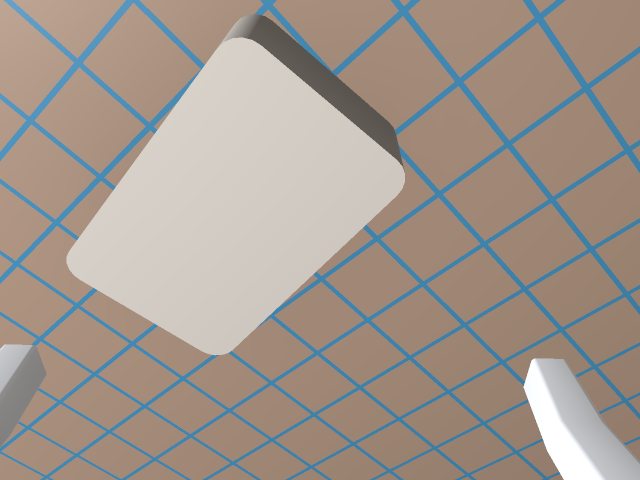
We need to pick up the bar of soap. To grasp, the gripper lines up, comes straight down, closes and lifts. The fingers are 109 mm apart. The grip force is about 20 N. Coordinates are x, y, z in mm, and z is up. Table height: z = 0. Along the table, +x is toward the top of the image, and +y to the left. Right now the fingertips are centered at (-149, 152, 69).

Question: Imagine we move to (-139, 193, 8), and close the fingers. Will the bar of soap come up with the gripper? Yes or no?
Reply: No
